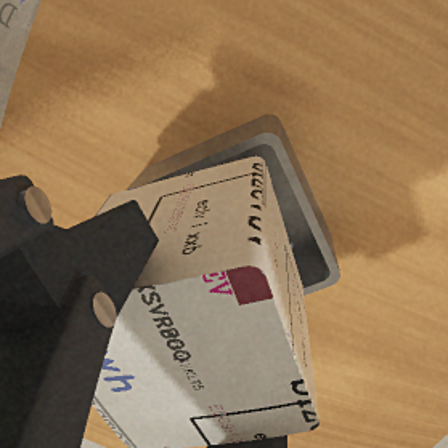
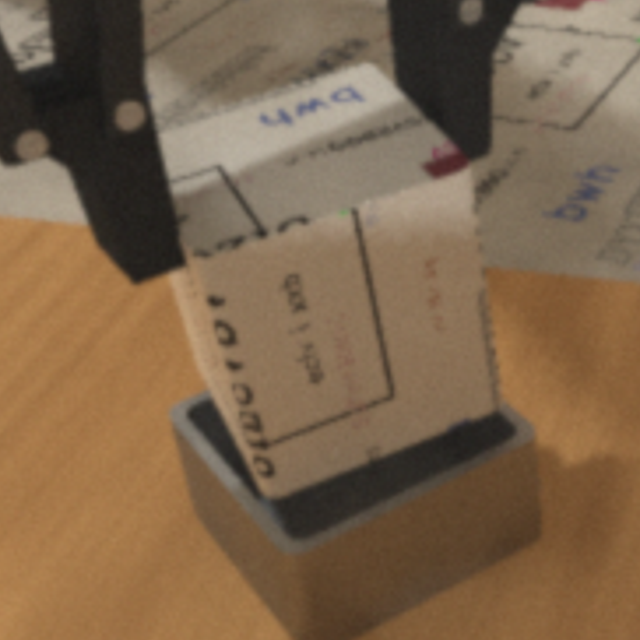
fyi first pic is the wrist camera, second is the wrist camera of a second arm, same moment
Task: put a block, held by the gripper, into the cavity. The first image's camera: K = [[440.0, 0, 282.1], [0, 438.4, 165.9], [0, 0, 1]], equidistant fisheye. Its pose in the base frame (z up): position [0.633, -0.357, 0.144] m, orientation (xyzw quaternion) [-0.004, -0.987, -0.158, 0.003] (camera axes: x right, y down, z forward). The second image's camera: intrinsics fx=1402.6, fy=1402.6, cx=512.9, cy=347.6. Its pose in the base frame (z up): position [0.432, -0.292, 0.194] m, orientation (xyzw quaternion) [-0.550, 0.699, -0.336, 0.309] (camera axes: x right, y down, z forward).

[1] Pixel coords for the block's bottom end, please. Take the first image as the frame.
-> (206, 247)

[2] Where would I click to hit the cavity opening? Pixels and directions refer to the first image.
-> (229, 243)

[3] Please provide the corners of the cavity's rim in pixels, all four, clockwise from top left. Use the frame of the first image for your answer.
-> (123, 203), (269, 140), (333, 277), (198, 324)

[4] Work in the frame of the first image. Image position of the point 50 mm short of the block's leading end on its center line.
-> (180, 374)

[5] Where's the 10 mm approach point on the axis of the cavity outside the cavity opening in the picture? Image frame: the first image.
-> (225, 259)

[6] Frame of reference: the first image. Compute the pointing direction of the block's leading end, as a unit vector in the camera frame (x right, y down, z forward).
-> [-0.03, -0.36, 0.93]

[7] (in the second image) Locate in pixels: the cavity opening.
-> (348, 421)

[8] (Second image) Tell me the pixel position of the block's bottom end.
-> (345, 383)

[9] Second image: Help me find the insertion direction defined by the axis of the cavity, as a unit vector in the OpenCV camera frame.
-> [0.06, 0.81, 0.58]

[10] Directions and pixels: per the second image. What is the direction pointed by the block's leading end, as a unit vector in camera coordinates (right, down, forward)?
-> [0.10, 0.78, 0.61]

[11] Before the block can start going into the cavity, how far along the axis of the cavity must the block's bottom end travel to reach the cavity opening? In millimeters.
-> 4.6 mm

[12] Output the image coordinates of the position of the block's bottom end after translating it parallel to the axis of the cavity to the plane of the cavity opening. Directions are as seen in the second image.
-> (348, 401)

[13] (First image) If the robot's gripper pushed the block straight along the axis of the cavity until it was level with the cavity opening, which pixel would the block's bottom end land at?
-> (209, 240)

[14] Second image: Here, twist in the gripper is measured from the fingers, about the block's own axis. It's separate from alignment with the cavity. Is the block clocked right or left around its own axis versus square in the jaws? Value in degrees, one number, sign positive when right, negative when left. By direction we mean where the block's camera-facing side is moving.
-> -9

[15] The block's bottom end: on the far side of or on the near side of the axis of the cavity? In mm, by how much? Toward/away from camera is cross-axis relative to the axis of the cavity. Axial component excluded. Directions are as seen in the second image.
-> far side, 6.2 mm

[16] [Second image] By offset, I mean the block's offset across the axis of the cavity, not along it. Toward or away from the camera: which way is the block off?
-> Away from the camera

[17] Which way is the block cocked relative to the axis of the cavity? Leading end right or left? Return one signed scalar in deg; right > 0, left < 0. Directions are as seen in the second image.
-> 3

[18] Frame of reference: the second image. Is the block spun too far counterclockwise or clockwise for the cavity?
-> Clockwise

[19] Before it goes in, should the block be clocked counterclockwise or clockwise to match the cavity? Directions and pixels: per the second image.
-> counterclockwise

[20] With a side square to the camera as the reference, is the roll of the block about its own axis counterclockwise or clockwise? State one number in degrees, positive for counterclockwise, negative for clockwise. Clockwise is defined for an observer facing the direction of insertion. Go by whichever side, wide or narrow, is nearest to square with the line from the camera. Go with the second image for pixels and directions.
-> 13

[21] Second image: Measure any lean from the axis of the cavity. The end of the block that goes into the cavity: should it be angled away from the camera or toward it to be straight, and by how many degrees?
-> Toward the camera, 2°

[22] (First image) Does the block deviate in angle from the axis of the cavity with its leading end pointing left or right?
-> left

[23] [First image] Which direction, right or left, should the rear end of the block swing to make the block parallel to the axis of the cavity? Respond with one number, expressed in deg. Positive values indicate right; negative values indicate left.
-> -2
